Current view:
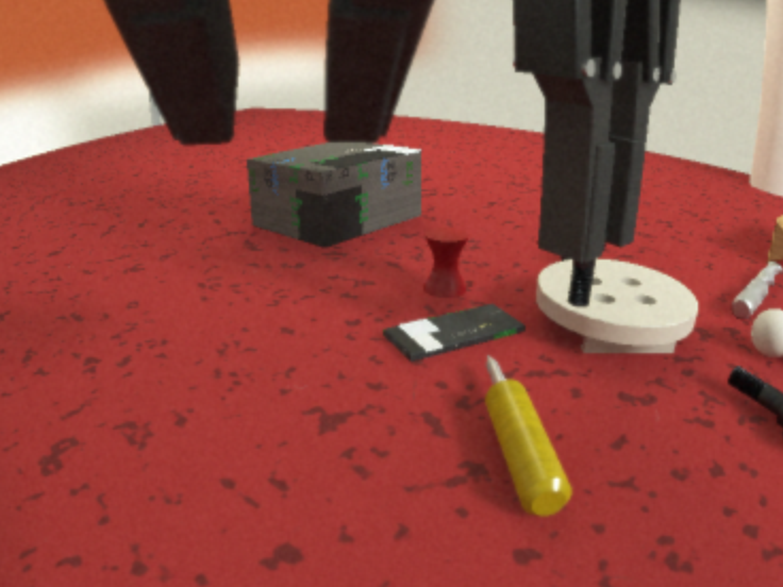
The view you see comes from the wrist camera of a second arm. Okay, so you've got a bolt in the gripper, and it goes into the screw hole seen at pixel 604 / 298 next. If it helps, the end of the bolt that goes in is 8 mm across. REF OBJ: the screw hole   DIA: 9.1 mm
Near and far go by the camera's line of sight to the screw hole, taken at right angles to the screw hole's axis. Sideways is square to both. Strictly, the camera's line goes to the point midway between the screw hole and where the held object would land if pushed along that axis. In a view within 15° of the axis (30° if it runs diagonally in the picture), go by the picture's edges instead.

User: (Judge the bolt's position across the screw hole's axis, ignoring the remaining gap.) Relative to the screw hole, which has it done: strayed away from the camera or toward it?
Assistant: toward
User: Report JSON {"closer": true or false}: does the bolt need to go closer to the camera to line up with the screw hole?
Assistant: {"closer": false}
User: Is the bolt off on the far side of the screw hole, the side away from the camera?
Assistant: No
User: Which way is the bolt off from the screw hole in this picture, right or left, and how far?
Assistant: Left, 9.1 mm
